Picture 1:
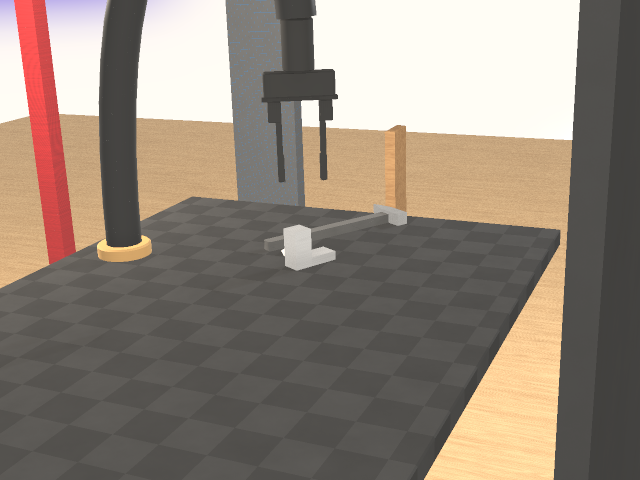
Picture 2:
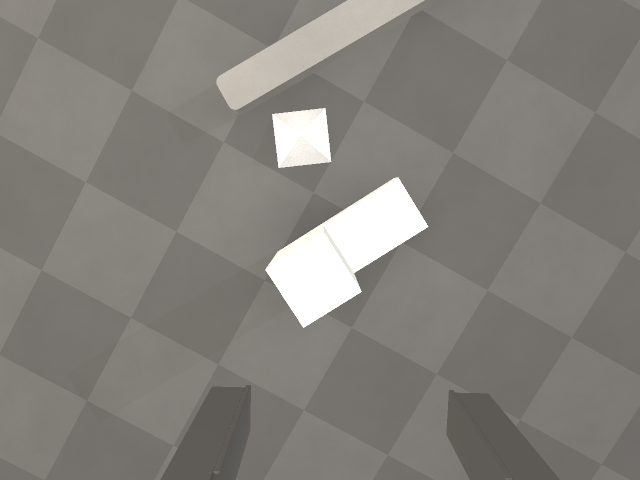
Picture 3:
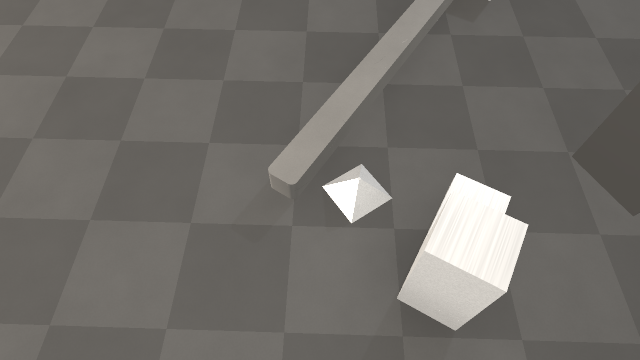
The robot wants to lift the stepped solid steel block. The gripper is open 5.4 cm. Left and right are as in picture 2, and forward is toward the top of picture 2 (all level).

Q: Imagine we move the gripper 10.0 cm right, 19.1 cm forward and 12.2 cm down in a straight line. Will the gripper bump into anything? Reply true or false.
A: false
